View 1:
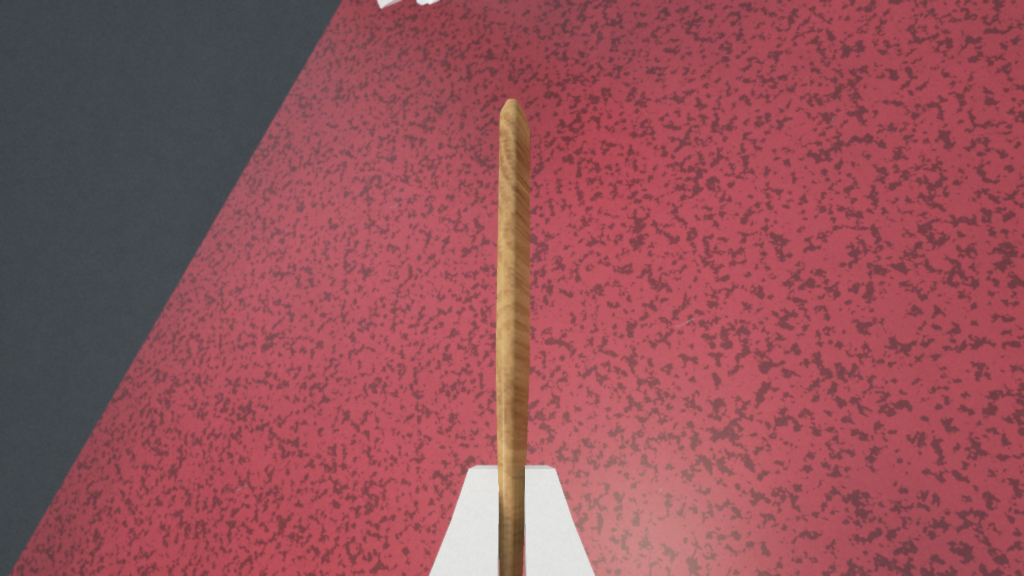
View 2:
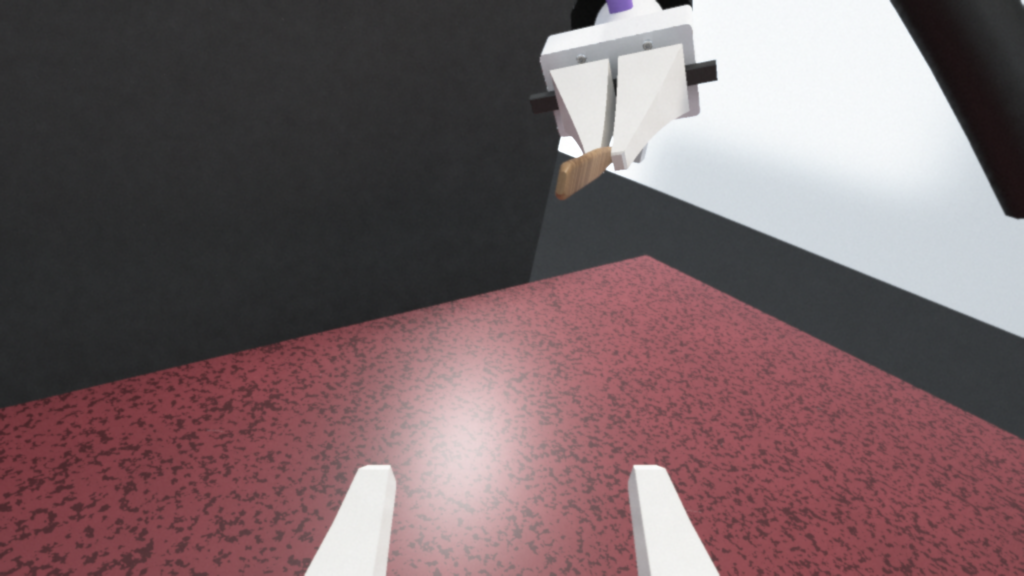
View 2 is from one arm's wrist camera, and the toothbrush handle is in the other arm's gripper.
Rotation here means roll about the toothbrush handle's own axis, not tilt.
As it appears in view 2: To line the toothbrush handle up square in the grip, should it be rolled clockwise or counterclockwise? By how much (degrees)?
20° counterclockwise
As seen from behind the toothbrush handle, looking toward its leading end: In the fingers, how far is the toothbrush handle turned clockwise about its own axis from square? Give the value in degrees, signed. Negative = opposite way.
-20
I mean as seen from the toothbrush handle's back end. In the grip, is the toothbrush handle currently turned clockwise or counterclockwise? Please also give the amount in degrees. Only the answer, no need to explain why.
20° counterclockwise
